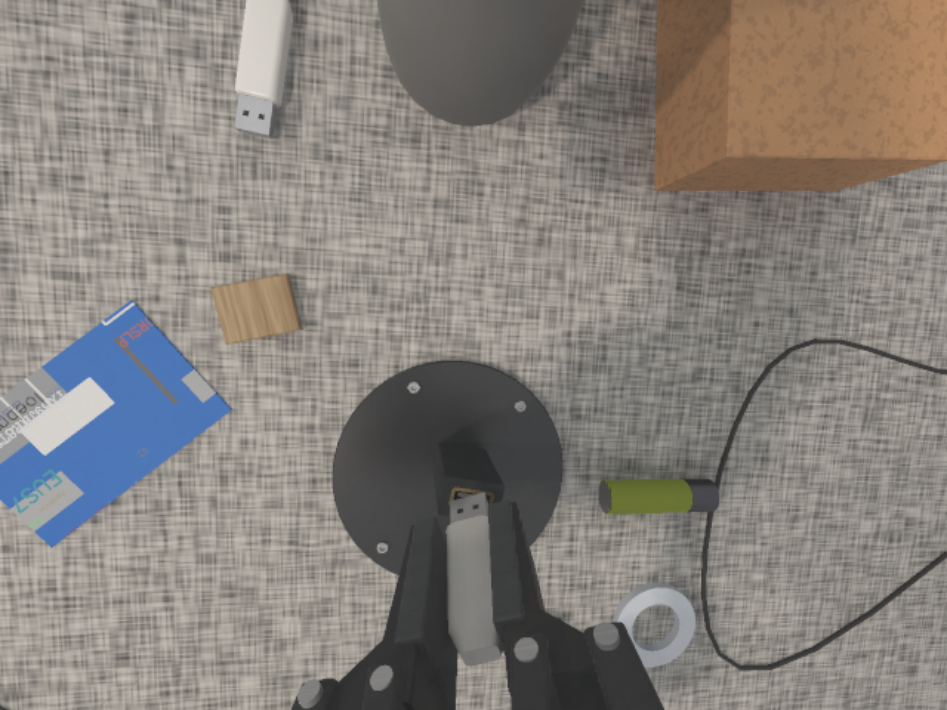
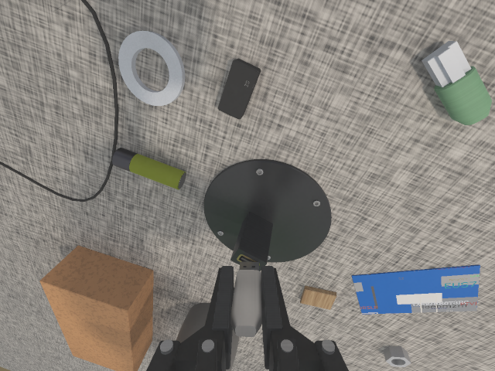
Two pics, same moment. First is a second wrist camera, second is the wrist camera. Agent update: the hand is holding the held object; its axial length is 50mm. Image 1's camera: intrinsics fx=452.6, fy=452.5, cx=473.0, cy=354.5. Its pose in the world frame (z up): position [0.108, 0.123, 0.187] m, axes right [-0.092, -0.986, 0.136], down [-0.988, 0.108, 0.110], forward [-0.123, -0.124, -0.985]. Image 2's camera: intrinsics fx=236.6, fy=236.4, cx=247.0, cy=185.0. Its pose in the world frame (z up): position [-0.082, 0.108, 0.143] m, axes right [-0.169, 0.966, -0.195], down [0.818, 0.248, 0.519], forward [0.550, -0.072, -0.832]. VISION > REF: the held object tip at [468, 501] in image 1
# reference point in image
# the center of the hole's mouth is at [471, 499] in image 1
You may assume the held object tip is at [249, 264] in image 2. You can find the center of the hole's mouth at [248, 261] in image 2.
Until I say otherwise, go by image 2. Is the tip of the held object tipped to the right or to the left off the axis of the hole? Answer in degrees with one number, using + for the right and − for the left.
-5.6

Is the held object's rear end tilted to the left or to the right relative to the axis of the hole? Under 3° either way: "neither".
right

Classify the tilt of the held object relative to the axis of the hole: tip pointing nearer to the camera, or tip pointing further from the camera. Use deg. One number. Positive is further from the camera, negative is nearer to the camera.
18.4

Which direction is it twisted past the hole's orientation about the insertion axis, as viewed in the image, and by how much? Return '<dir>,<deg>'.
counterclockwise,29.0

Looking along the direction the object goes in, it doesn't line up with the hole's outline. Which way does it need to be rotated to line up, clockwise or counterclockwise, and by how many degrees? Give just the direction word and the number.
clockwise 29.0

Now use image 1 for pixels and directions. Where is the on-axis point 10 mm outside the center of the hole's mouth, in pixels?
[475, 513]

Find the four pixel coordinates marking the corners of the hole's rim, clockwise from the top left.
[455, 490], [490, 495], [487, 509], [452, 504]

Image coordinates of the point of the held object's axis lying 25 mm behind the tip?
[473, 564]

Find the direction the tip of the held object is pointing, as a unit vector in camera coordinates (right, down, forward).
[-0.07, -0.43, 0.90]

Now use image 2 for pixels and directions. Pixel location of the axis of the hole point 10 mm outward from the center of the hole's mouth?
[245, 274]

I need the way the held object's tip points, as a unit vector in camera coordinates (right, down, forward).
[0.04, -0.25, 0.97]

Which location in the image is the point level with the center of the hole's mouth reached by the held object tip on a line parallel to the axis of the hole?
[249, 262]

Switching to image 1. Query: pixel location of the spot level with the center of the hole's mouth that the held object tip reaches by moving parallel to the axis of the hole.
[468, 499]
